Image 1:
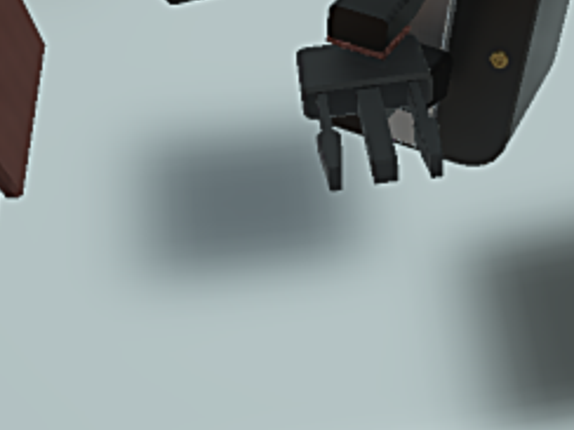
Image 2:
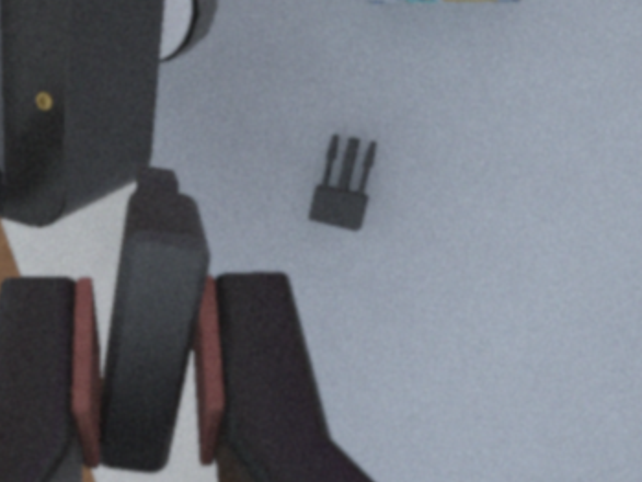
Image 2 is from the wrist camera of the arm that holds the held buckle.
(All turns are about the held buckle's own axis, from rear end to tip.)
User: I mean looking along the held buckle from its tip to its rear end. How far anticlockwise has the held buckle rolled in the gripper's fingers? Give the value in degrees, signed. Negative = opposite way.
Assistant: 10.1
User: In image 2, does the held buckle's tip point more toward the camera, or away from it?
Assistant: Away
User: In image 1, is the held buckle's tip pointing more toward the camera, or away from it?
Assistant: Toward
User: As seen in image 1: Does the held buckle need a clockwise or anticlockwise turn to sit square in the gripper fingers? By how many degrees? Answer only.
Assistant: 10.1° clockwise
